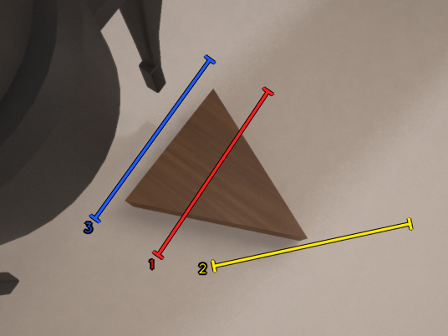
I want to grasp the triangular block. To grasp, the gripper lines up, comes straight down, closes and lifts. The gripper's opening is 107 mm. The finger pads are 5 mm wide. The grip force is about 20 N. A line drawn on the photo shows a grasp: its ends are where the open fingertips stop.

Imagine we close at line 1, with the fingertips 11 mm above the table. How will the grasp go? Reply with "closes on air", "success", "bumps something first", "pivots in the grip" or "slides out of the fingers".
success
